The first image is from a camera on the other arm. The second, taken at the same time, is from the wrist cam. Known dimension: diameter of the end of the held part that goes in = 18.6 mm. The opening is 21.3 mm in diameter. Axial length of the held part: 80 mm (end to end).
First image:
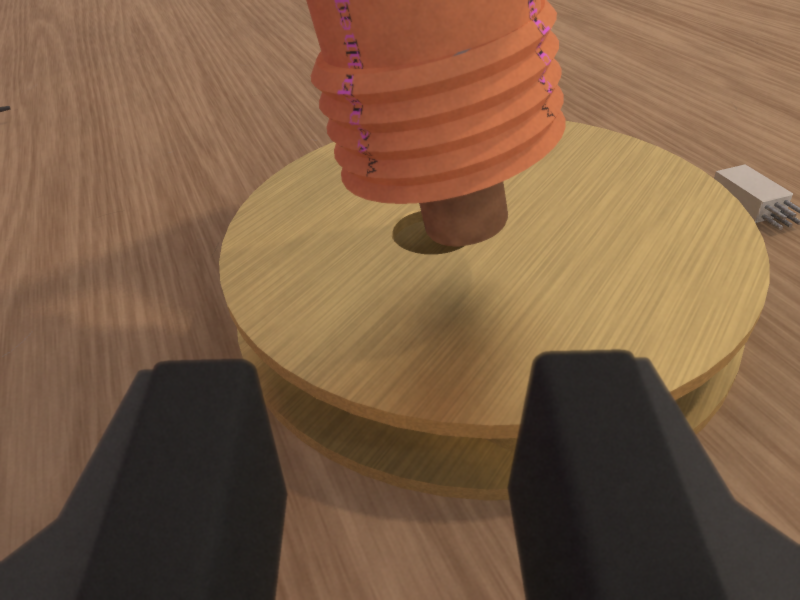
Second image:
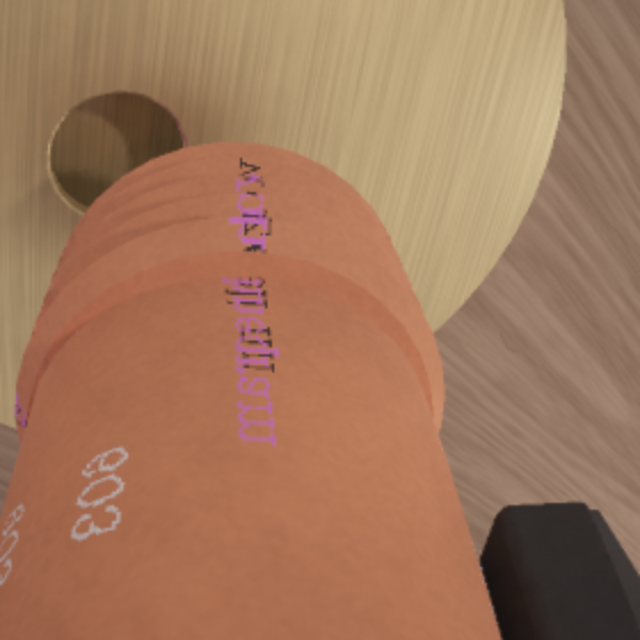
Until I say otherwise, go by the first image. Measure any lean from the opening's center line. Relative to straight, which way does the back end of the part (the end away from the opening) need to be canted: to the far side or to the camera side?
Camera side

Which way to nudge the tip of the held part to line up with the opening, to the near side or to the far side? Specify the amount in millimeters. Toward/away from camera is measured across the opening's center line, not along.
Far side, 18 mm

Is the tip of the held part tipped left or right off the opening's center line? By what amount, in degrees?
Right, 10°

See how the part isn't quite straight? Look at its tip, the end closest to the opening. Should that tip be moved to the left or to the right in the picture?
Left

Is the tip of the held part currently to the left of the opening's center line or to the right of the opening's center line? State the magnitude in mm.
Right, 8 mm
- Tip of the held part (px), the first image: [467, 224]
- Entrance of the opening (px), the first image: [433, 229]
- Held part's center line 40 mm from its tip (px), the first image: [431, 42]
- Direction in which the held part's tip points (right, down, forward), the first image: [0.23, 0.79, 0.57]
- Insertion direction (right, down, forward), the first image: [0.06, 0.77, 0.63]
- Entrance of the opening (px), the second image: [118, 158]
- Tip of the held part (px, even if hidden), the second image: [225, 258]
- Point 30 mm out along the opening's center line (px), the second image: [131, 234]
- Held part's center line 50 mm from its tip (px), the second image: [230, 506]
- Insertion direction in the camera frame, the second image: [-0.20, -0.65, 0.73]
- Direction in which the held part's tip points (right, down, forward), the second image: [-0.02, -0.68, 0.73]
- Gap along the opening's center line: 13 mm
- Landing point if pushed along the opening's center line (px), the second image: [210, 225]
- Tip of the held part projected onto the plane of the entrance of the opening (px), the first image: [466, 270]

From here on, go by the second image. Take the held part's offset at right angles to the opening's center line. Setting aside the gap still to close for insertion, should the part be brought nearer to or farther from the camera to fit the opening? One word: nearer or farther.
nearer
